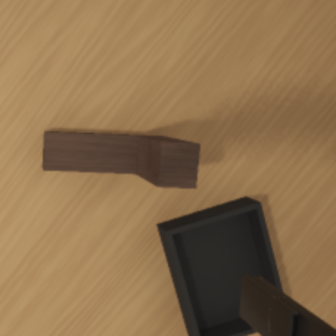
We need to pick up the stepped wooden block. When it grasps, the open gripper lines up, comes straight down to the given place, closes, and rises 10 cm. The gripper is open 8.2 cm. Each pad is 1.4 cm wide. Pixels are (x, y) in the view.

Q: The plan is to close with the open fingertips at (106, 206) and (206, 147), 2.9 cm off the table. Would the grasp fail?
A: Yes.
